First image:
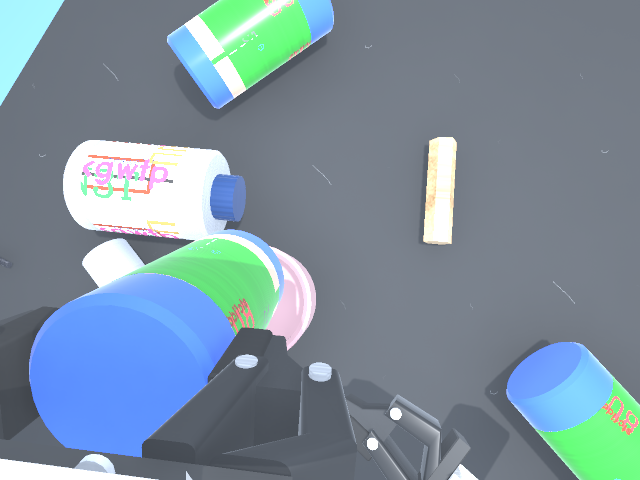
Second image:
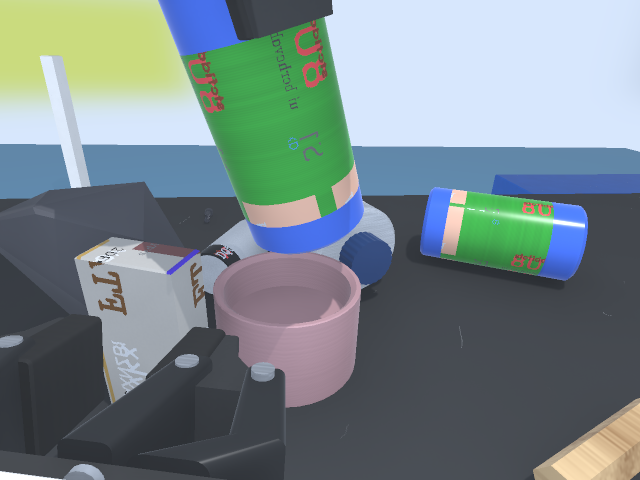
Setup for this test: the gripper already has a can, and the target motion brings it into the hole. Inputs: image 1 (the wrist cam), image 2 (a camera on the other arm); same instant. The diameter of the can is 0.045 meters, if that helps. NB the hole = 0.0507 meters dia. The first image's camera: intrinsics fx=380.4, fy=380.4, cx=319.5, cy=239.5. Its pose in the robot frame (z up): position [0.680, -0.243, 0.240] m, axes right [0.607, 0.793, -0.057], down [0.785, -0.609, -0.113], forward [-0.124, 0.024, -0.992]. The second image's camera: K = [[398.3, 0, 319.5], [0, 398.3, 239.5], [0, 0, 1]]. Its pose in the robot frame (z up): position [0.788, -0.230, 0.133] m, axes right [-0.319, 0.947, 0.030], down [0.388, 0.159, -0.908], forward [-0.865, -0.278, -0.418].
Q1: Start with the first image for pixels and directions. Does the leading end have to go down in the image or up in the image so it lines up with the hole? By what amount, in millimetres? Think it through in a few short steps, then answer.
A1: Leading end at (234, 278), hole at (252, 302)
Gap along the axis ≈ 22.3 mm
Pushed straight in, it lands at (247, 279)
Its miss has a component of 22.9 px up in the image
Scale that way ≈ 2.02 px/mm
Offset = 22.9 / 2.02 = 11.3 mm
=> Down, 11.3 mm
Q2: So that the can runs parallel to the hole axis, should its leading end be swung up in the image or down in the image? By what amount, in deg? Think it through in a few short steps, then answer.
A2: Leading end at (234, 278)
50 mm back along its center line: (187, 325)
If it were straight, that would be at (190, 276)
The difference has a component of 48.6 px down in the image
At about 3.22 px/mm, that's 48.6 / 3.22 = 15.1 mm
Its back end leans asin(15.1 / 50) = 18° that way, so its leading end points up in the image
=> Down, 18°
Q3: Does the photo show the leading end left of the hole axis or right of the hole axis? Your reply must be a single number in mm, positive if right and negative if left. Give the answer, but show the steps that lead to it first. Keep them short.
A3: Leading end at (234, 278), hole at (252, 302)
Gap along the axis ≈ 22.3 mm
Pushed straight in, it lands at (247, 279)
Its miss has a component of 6.1 px left
Scale that way ≈ 1.98 px/mm
Offset = 6.1 / 1.98 = 3.1 mm
=> -3.1
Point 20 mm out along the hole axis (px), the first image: (242, 304)
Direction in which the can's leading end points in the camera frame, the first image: [0.08, -0.19, 0.98]
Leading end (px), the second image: (308, 222)
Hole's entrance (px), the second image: (288, 282)
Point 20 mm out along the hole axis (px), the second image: (287, 236)
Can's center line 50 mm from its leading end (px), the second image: (270, 96)
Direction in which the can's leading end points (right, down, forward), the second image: [0.24, 0.81, 0.53]
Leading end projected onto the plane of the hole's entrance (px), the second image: (307, 271)
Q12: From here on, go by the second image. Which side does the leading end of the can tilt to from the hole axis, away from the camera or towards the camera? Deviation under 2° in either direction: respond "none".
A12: Away
